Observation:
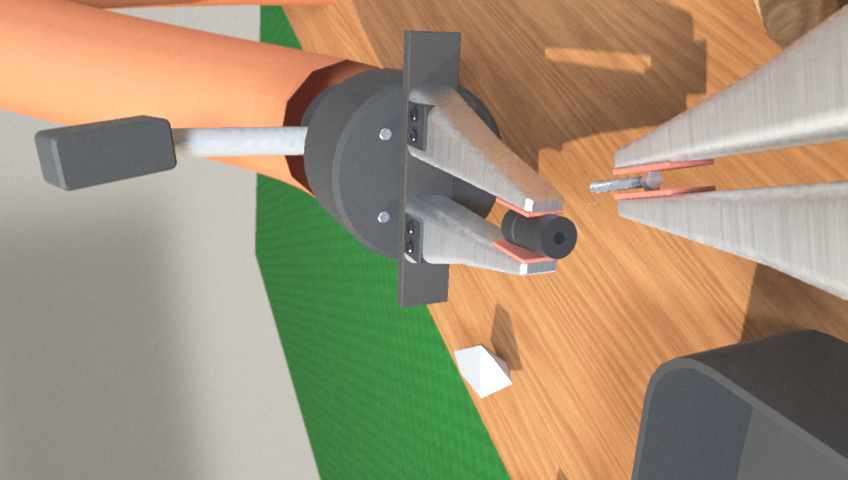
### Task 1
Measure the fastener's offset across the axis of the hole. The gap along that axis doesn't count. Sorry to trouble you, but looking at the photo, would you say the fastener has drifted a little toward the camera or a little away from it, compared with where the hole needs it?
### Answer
toward

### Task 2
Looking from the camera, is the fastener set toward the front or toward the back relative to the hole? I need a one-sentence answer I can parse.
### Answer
It is set toward the front.

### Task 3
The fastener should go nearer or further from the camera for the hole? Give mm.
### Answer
Further, 5.5 mm.

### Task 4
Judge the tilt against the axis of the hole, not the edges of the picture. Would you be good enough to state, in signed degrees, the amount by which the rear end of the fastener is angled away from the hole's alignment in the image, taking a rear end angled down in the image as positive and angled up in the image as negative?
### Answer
-10°

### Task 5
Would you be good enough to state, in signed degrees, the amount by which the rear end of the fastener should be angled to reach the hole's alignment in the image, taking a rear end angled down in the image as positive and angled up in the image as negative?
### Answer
+10°

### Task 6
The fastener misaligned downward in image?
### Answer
No

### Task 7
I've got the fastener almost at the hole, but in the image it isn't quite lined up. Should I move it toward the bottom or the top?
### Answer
bottom
